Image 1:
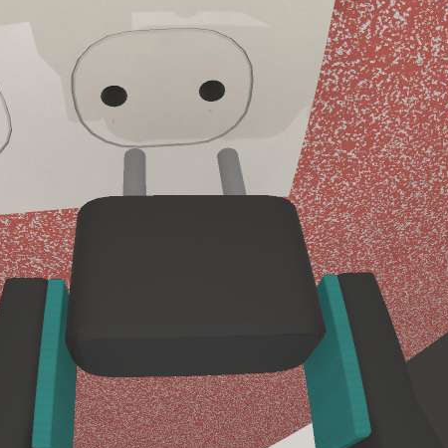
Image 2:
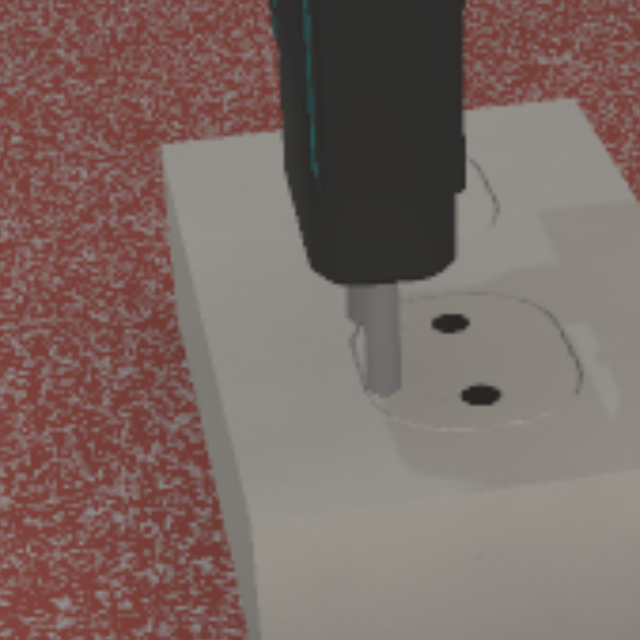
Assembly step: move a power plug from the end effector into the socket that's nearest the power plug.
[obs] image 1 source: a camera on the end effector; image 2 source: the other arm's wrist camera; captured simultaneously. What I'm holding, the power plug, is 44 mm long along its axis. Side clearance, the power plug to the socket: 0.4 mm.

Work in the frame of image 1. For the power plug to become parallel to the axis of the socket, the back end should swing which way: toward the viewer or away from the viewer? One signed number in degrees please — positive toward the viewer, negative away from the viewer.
-1
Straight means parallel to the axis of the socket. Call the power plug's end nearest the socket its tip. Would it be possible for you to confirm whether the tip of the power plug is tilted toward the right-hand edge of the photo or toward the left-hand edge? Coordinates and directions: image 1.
It is tilted toward the right-hand edge.
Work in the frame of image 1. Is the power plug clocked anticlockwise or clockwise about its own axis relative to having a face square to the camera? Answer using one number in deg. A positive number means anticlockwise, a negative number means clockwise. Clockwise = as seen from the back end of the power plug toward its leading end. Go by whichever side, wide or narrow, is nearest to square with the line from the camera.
-6
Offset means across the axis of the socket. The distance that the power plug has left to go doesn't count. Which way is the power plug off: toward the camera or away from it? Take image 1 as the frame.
Away from the camera, 12.6 mm.
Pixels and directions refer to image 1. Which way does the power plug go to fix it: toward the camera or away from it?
Toward the camera, 12.6 mm.
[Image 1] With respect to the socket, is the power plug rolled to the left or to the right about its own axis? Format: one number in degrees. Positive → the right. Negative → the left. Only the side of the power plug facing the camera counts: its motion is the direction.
2
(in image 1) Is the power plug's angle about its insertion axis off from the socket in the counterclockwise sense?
No.
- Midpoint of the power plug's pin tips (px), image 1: [181, 154]
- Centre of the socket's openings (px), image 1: [163, 92]
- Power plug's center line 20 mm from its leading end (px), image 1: [187, 229]
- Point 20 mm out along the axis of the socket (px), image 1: [170, 162]
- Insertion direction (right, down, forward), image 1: [-0.04, -0.84, 0.54]
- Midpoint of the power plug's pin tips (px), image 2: [373, 352]
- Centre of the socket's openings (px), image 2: [465, 358]
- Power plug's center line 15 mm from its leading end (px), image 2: [369, 246]
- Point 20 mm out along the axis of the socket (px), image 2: [461, 221]
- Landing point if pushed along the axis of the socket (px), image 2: [375, 382]
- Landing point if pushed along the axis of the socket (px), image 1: [179, 140]
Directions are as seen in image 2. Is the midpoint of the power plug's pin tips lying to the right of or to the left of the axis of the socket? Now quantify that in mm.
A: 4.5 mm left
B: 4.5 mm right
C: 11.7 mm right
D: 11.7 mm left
D
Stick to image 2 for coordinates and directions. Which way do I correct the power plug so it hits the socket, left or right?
right
